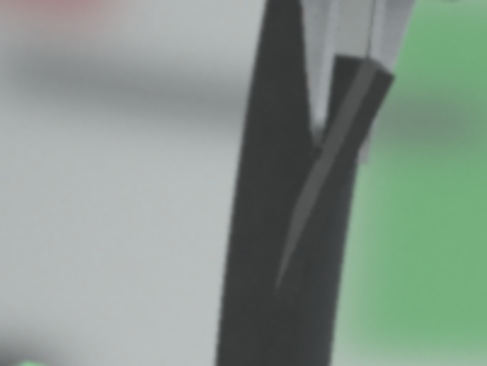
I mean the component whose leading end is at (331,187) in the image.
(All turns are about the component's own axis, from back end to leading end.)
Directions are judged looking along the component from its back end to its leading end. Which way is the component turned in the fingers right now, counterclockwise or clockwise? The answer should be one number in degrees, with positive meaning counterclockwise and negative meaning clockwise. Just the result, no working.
18
